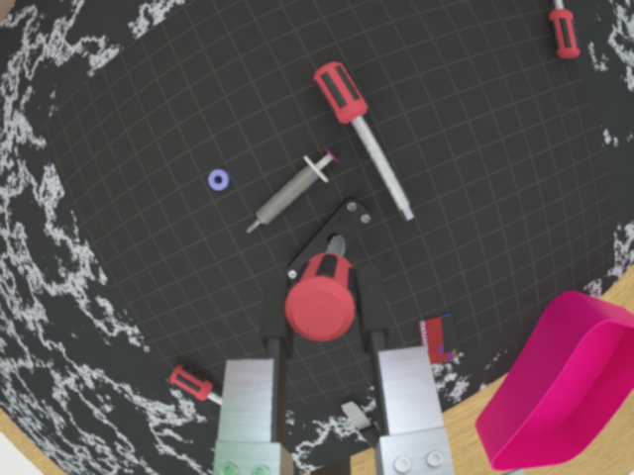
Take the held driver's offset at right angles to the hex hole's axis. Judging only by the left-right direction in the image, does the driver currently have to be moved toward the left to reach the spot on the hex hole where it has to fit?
Yes
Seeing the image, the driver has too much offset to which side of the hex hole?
The right
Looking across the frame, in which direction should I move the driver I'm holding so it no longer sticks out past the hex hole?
To the left.
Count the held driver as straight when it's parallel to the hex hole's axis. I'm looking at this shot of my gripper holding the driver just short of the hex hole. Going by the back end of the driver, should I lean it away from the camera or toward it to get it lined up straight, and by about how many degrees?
Away from the camera, 7°
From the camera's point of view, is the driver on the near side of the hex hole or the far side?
The near side.
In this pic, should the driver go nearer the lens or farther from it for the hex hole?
Farther
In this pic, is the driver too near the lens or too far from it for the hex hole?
Too near
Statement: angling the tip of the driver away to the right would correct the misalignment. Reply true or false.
false
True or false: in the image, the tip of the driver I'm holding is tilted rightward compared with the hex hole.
True
